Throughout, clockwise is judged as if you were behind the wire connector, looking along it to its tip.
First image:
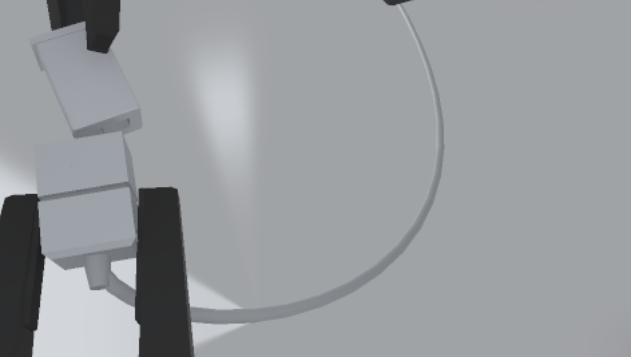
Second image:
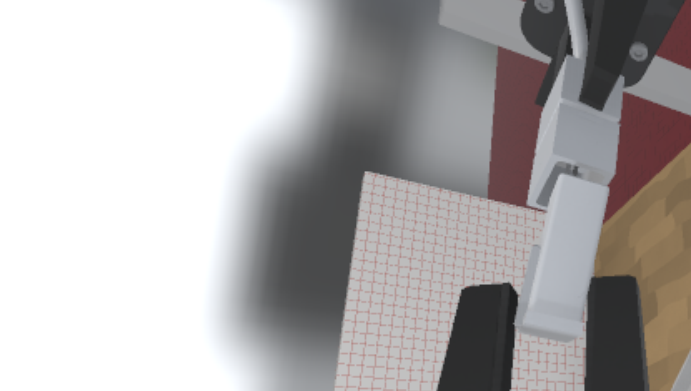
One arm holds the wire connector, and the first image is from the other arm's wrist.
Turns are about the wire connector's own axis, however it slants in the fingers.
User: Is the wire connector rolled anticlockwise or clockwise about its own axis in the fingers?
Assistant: clockwise

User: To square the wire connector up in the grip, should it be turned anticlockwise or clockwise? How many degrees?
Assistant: anticlockwise, 22°

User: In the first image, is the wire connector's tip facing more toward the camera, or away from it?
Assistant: toward
